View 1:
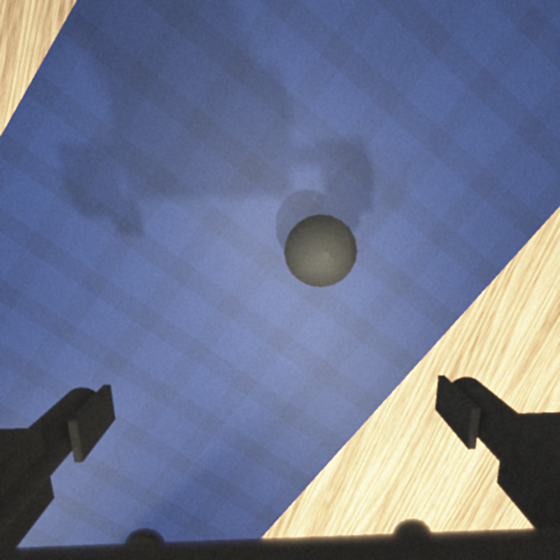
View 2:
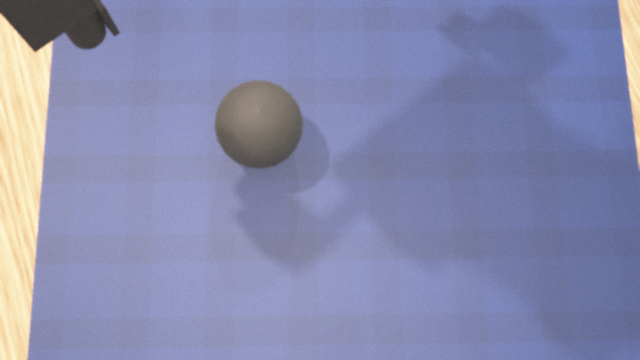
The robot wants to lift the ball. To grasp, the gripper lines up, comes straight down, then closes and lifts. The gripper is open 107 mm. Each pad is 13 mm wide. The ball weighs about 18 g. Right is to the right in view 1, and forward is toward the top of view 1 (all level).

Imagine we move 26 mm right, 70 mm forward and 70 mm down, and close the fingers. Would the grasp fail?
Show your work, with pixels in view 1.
Open fingertips: (219, 194) and (431, 190)
Their height above the table: 25 mm
Way in: clear.
Between the pads: nothing. They close 5 mm to the side of it.
Answer: Yes.
